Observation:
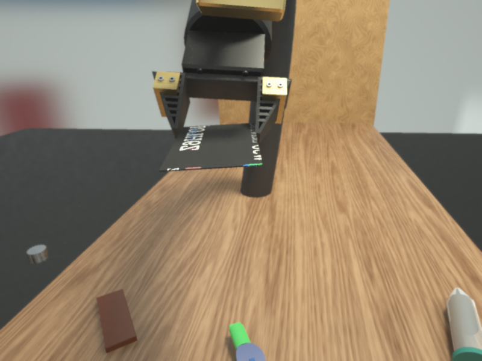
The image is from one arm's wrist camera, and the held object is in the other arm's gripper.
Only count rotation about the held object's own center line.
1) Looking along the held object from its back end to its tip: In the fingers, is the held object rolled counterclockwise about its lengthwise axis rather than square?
no

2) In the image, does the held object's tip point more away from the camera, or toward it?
toward
